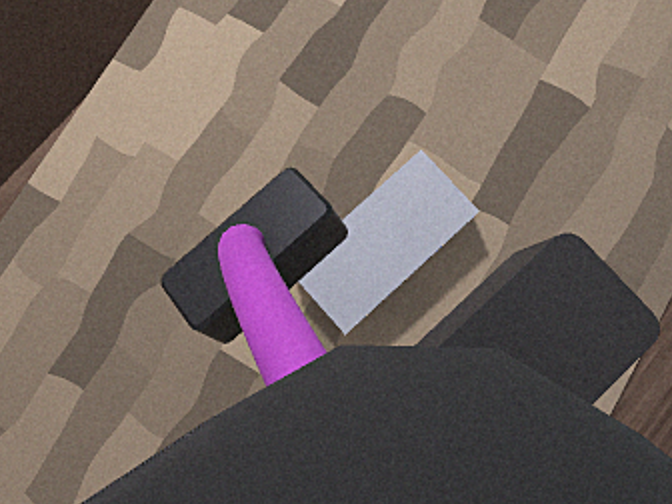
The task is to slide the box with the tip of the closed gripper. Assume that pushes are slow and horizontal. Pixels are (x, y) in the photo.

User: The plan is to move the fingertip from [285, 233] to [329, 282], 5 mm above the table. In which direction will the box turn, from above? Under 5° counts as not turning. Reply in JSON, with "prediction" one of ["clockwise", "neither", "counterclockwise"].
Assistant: {"prediction": "counterclockwise"}
